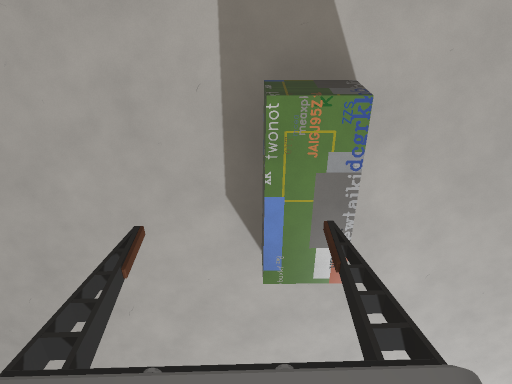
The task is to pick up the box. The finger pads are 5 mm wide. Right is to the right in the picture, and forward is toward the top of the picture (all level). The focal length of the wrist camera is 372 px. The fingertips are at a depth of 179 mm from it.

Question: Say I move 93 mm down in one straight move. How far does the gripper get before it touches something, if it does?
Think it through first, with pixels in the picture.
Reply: Path of the gripper's tip: (234, 227) to (239, 151)
Height above the table: 148 mm to 55 mm
Nothing is in the way.
Answer: All the way

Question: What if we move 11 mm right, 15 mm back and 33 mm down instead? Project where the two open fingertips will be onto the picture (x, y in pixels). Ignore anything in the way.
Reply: (181, 217) and (329, 213)

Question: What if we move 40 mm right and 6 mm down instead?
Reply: (228, 222) and (400, 217)

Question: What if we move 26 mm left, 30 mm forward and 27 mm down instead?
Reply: (97, 150) and (267, 145)
